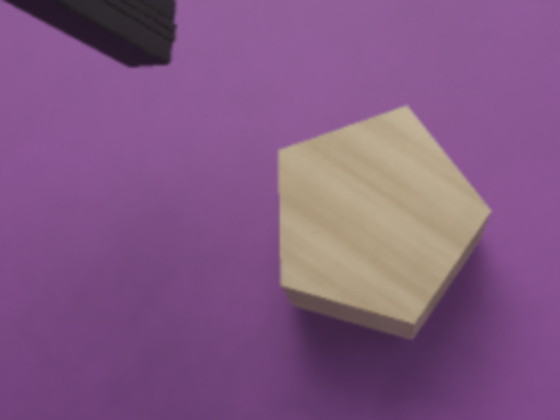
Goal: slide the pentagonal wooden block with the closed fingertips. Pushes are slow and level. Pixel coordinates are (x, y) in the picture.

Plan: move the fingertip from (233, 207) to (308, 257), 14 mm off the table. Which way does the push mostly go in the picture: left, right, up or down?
right

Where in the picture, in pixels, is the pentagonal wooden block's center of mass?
(375, 228)

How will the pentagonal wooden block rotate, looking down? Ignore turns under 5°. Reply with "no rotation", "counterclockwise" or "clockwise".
counterclockwise
